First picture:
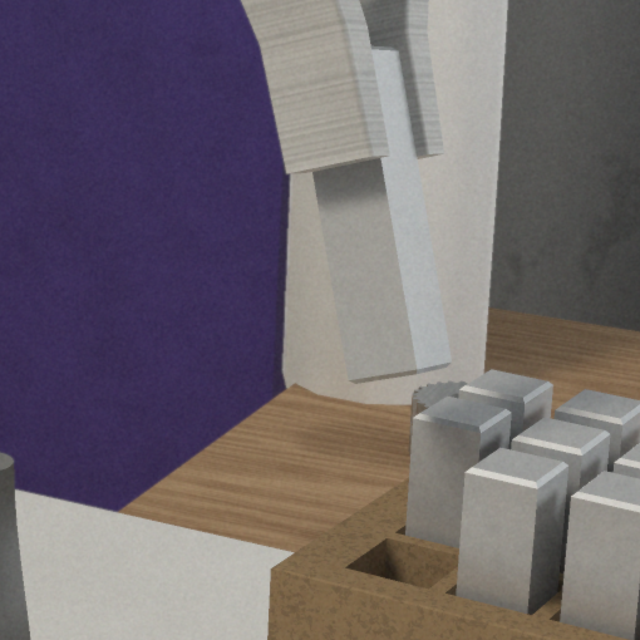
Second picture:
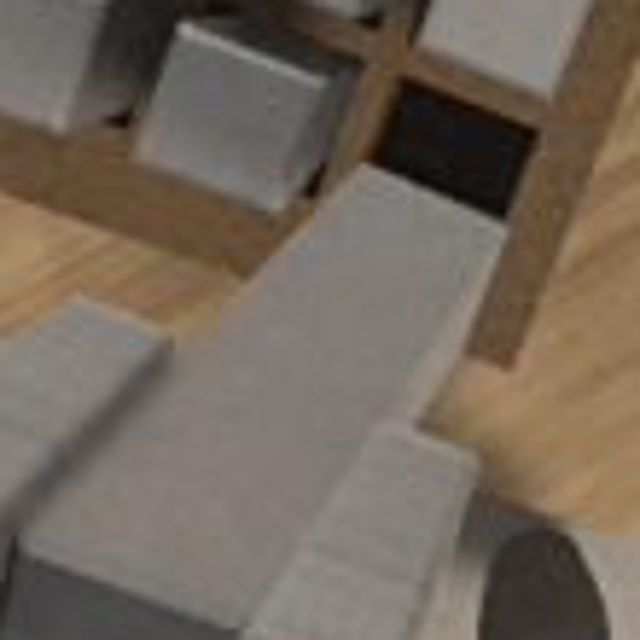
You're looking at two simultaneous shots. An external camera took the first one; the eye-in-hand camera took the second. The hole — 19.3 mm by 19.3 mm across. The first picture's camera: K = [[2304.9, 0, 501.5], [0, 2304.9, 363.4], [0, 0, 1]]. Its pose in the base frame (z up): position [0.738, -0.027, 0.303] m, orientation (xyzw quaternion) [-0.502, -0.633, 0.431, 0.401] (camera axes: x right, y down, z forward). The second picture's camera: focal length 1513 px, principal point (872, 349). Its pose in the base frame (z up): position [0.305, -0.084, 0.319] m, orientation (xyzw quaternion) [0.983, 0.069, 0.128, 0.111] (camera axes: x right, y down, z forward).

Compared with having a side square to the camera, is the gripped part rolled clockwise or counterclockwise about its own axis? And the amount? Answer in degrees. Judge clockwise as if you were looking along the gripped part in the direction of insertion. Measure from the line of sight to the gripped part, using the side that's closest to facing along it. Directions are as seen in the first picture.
28° clockwise
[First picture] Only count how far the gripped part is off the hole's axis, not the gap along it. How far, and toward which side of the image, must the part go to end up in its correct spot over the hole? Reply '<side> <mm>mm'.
right 3.7mm
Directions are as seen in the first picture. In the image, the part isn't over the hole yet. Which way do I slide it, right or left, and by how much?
Right, 3.7 mm
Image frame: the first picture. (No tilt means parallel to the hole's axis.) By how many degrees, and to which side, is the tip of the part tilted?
13° to the right
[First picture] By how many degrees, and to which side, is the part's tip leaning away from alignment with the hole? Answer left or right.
13 degrees, right
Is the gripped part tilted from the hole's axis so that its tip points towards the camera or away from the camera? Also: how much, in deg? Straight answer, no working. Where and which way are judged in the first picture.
17° towards
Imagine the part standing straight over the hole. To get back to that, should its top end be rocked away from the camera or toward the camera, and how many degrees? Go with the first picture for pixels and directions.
Toward the camera, 17 degrees.
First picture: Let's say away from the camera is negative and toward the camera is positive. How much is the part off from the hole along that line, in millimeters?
-1.8 mm
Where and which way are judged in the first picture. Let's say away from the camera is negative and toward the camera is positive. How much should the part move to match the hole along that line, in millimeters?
+1.8 mm
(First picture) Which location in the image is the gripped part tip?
(401, 375)
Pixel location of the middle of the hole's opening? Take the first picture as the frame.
(407, 562)
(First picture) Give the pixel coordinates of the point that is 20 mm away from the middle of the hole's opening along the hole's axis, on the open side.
(413, 473)
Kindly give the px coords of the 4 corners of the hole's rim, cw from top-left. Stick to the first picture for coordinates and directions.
(344, 567), (387, 538), (469, 558), (428, 589)
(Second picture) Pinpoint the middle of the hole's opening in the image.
(442, 170)
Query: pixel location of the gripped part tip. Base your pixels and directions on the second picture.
(416, 254)
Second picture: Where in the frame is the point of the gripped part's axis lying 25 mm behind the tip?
(330, 368)
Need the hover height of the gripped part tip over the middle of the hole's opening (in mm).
40.3
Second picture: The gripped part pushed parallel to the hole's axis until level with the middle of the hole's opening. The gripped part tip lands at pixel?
(431, 199)
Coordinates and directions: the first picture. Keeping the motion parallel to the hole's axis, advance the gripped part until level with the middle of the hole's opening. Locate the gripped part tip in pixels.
(389, 558)
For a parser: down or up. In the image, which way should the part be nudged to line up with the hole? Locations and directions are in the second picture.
up
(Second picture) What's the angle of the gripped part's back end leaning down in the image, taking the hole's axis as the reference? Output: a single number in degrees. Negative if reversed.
14
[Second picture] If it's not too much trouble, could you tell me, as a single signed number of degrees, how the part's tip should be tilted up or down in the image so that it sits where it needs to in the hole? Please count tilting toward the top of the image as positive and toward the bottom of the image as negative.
-14°
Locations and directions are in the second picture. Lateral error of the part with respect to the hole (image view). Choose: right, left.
Left
